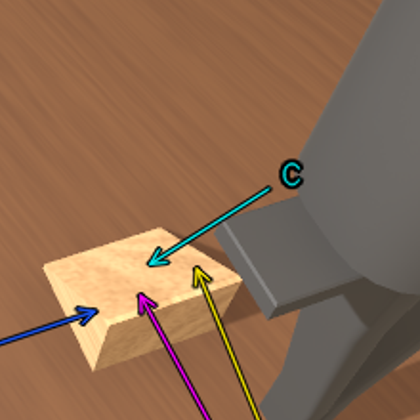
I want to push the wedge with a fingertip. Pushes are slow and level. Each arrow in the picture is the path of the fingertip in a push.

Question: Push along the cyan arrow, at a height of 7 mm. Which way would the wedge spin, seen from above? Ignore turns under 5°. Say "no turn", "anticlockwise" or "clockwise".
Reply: anticlockwise
